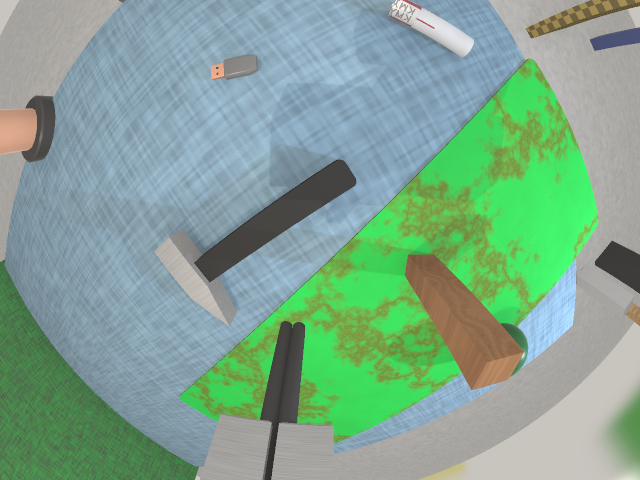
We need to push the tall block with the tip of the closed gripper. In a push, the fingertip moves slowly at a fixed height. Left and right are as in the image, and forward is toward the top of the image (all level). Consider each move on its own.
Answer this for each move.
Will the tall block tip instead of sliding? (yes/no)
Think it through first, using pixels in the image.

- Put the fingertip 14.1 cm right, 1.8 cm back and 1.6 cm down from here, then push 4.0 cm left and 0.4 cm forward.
Center of mass: [450, 304]
Path: [506, 319] to [462, 321]
The push is 8.5 cm up, and the edge of the base is 1.3 cm past the center of mass.
Tipping takes table friction over about 0.2, and most tables have more.
Answer: yes

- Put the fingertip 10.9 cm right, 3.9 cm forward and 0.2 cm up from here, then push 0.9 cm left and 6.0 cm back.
Center of mass: [450, 304]
Path: [515, 252] to [471, 348]
The push is 10.3 cm up, and the edge of the base is 1.1 cm past the center of mass.
Tipping takes table friction over about 0.1, and most tables have more.
Answer: yes
